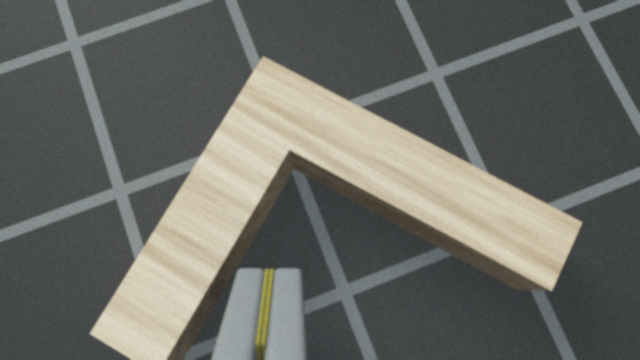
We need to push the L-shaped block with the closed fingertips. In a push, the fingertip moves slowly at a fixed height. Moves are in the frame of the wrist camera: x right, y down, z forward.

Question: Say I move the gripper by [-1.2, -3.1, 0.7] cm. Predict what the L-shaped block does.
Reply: It slides, and turns clockwise by about 35° (seen from above).

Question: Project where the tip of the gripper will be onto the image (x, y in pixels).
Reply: [219, 150]

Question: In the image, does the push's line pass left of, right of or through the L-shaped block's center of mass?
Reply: Left of it

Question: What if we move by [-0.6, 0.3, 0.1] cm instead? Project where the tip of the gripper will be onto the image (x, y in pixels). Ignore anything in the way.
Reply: [242, 311]
